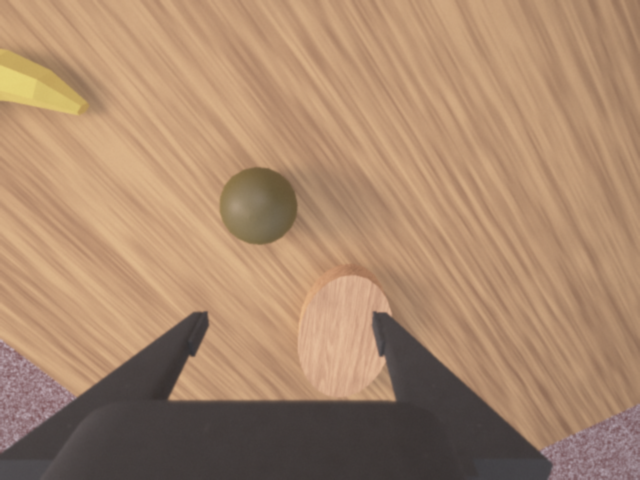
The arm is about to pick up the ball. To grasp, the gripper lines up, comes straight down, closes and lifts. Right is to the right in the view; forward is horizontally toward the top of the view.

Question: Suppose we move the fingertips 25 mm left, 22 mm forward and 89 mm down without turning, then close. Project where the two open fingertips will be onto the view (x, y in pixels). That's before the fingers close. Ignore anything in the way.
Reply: (204, 201) and (311, 202)

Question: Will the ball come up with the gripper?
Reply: No.
